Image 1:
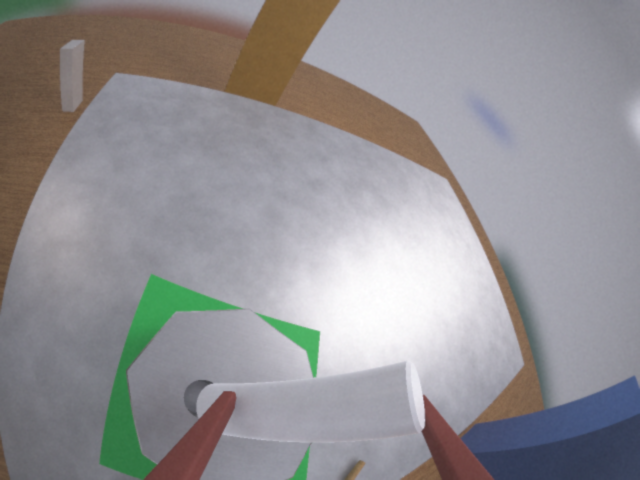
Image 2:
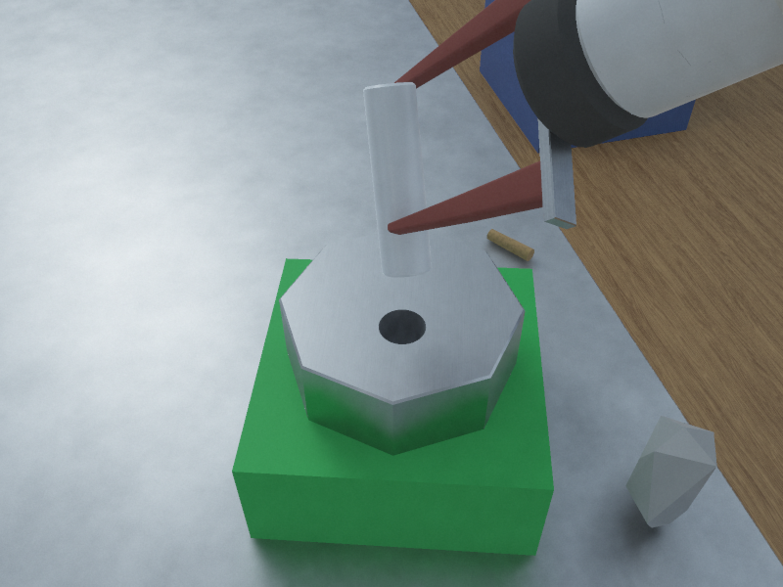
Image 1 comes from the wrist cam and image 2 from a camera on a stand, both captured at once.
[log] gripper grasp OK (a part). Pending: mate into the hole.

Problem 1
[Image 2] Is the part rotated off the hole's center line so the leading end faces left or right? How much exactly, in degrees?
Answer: 6° right
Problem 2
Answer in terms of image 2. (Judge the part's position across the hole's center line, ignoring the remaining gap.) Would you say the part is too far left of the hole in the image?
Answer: No
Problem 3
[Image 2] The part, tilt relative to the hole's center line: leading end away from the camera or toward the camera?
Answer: Toward
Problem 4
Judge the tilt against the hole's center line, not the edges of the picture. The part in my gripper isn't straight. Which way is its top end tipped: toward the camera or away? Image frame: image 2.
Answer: Away from the camera.
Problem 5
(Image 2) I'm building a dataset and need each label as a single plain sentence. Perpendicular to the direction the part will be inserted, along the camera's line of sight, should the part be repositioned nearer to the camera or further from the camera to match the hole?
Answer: It should be repositioned nearer to the camera.
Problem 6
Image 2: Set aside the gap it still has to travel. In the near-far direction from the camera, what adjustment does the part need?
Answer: Move it nearer the camera.
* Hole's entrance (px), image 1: (204, 399)
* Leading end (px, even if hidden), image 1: (215, 408)
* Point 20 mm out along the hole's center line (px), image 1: (207, 401)
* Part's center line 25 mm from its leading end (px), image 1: (250, 410)
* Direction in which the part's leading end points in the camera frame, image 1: [-0.88, 0.33, 0.33]
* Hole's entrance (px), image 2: (402, 326)
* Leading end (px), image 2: (407, 272)
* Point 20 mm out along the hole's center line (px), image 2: (402, 302)
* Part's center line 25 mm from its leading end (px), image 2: (402, 228)
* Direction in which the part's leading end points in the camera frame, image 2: [0.10, 0.97, 0.21]
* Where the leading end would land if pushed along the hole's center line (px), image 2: (406, 324)
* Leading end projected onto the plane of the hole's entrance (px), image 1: (206, 403)
